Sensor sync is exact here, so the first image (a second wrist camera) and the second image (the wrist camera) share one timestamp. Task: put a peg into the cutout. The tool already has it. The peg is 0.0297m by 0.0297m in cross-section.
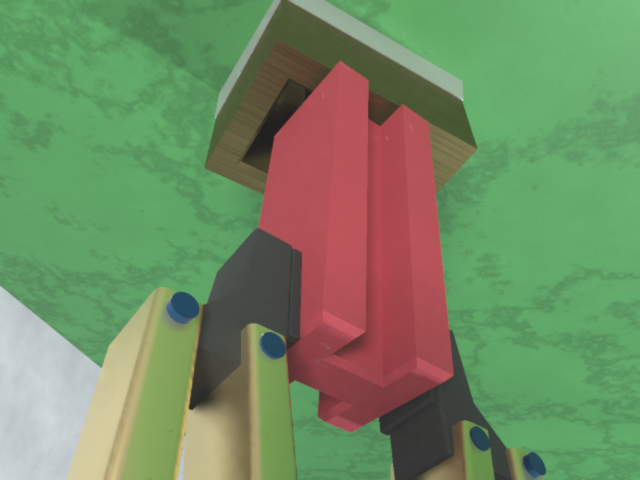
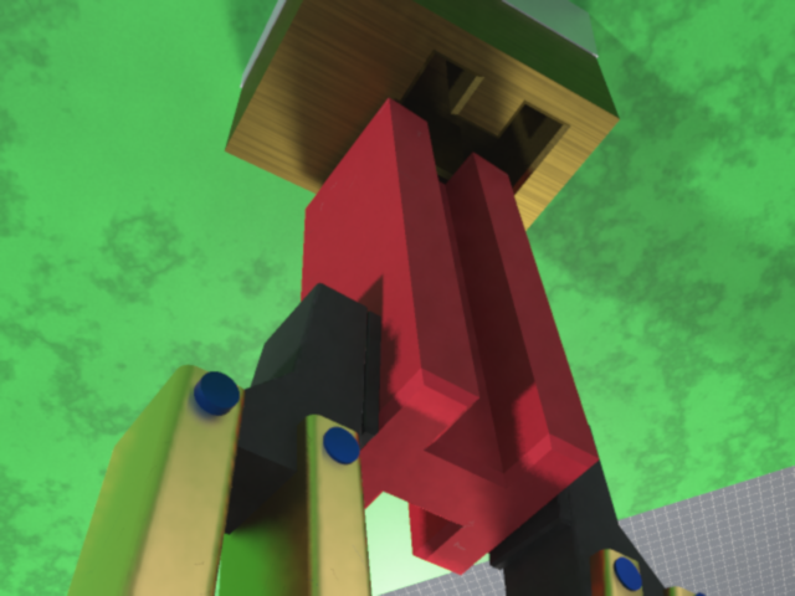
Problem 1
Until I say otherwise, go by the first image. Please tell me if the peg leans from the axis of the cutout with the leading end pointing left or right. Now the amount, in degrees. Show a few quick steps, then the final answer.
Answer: Leading end at (350, 126)
50 mm back along its center line: (344, 264)
If it were straight, that would be at (357, 252)
The difference has a component of 13.7 px left
At about 4.63 px/mm, that's 13.7 / 4.63 = 3.0 mm
Its rear end leans asin(3.0 / 50) = 3° that way, so its leading end points right
Answer: right, 3°
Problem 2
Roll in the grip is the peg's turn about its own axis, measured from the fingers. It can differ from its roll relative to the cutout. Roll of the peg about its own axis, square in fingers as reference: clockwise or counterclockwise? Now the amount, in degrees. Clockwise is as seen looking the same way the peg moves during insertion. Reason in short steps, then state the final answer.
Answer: Across its leading end, its midline runs from (309, 100) to (388, 151)
Square in the fingers, that would run from (309, 100) to (388, 151)
So it's rolled about 0°
Answer: 0°
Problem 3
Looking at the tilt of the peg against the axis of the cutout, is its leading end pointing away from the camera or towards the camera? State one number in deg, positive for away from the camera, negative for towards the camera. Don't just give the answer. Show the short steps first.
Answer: Leading end at (350, 126)
50 mm back along its center line: (344, 264)
If it were straight, that would be at (357, 252)
The difference has a component of 11.7 px away from the camera
At about 3.32 px/mm, that's 11.7 / 3.32 = 3.5 mm
Its rear end leans asin(3.5 / 50) = 4° that way, so its leading end points towards the camera
Answer: -4
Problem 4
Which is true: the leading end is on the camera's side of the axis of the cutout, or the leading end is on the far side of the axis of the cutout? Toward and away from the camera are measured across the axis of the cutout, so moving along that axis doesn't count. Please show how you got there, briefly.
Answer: The first image: leading end at (350, 126), cutout at (310, 148)
The second image: leading end at (405, 188), cutout at (458, 151)
Let g be the gap along the axis, d the offset away from the first image's camera, and s the offset to the right in the first image
s ≈ 11.0 mm
In the first image it looks -6.1 mm out along the axis: 0.56 g + 0.83 d - 0.05 s = -6.1
In the second image it looks 6.4 mm out along the axis: 0.53 g - 0.84 d - 0.09 s = 6.4
Solving: g = 1.6 mm, d = -7.8 mm
Answer: camera's side
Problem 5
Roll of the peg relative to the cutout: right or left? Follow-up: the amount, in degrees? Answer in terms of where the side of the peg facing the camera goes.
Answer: right, 6°
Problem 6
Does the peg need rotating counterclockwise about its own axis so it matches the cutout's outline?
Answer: yes
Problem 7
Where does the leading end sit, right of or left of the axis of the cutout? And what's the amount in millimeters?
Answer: right, 11.0 mm
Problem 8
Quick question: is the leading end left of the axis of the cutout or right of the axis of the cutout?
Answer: right
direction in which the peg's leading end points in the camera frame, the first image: [0.07, -0.72, 0.69]
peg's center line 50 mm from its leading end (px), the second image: (425, 345)
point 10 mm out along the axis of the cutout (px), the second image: (461, 178)
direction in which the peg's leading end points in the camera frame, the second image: [-0.06, -0.60, 0.80]
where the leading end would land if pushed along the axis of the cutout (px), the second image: (405, 184)
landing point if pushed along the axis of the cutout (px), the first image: (350, 123)
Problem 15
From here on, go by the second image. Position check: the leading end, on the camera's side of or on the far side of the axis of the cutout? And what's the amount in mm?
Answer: far side, 7.3 mm
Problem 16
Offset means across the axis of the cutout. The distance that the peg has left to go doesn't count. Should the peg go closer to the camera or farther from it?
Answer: Closer
